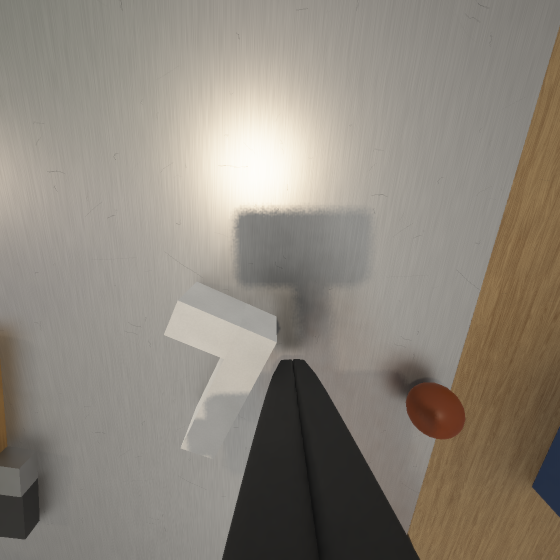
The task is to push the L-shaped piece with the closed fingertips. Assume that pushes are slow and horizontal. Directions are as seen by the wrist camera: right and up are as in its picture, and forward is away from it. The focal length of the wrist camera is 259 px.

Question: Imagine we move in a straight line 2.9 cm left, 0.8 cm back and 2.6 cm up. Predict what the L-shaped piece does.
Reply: It slides, and turns counterclockwise by about 35° (seen from above).

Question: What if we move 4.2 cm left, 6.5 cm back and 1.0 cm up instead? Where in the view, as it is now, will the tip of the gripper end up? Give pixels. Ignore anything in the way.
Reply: (181, 391)

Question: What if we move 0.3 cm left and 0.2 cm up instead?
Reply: (286, 359)

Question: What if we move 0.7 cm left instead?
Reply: (280, 362)

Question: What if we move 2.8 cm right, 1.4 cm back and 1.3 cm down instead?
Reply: (343, 393)

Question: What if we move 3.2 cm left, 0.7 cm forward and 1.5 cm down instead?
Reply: (241, 383)
